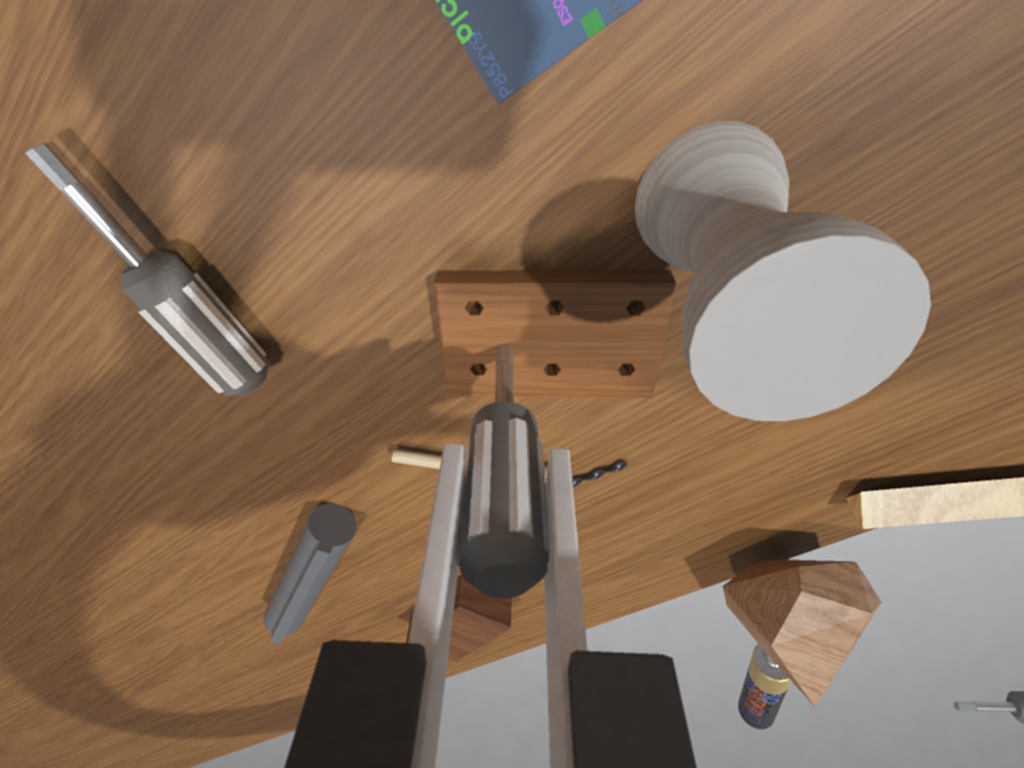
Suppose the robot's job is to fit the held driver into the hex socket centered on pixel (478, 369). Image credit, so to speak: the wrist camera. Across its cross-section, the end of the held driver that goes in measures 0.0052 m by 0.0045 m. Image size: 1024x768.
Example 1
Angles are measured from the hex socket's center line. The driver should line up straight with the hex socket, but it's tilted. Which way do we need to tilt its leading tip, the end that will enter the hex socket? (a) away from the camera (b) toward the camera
b
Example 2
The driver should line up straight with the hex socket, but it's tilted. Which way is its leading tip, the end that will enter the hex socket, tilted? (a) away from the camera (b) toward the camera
a
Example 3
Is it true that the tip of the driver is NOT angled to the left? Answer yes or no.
no
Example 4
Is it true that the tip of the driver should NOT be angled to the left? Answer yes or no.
yes
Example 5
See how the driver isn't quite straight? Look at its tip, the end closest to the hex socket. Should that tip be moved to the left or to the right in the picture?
Right
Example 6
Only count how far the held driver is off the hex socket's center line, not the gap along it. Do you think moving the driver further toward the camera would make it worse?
Yes
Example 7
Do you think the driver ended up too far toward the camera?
Yes
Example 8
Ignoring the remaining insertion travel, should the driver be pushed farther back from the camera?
Yes.
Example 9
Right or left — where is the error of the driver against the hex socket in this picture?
Right
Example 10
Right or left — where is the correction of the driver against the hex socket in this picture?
Left
